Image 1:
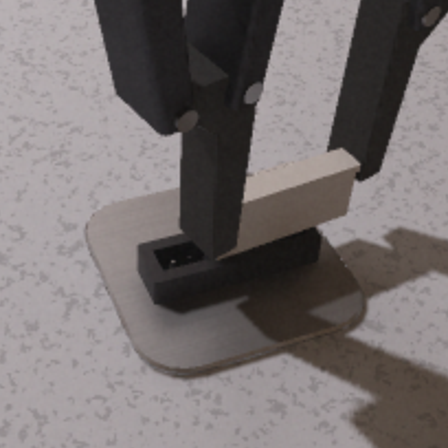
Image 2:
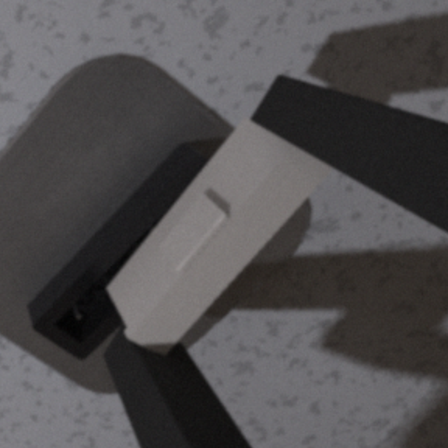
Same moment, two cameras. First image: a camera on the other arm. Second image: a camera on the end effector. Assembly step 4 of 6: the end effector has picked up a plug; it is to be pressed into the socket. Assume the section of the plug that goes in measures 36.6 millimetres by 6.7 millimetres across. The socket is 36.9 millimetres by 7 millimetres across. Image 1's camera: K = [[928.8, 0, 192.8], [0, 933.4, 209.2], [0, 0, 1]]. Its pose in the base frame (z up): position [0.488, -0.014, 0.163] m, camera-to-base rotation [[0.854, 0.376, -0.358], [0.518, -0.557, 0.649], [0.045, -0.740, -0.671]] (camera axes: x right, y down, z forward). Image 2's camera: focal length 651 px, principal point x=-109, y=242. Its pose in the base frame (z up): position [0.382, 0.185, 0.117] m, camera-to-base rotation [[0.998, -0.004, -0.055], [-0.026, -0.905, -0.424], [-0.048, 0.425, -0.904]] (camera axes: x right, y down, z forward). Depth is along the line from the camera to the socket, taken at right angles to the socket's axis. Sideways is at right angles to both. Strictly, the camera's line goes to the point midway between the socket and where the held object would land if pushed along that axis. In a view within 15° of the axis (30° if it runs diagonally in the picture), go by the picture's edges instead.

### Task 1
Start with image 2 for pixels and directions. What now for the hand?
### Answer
Roll the plug 6 degrees clockwise, as seen from its rear end. Move the plug 12 mm to the left and 3 mm away from the viewer. Then guide it straight in.
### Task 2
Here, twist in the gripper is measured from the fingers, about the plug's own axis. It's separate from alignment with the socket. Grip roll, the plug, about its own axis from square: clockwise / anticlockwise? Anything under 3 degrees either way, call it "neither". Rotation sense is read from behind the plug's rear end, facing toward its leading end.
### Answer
Clockwise
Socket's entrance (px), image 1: x=230, y=241
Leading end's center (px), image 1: x=276, y=228
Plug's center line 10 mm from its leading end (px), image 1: x=281, y=197
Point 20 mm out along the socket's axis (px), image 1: x=237, y=177
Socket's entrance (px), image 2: x=136, y=265
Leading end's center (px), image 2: x=186, y=216
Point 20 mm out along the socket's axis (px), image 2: x=174, y=325
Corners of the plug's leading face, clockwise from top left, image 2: x=244, y=116, x=276, y=136, x=135, y=303, x=106, y=287
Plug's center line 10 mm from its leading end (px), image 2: x=209, y=240
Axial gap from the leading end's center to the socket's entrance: 0 mm
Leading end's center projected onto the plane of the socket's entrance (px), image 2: x=185, y=215
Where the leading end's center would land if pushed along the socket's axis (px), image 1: x=276, y=229
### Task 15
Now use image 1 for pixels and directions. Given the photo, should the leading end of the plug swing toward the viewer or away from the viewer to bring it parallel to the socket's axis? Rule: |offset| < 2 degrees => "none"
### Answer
none
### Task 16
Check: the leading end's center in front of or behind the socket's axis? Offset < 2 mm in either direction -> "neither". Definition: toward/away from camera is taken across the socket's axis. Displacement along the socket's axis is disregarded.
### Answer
Behind
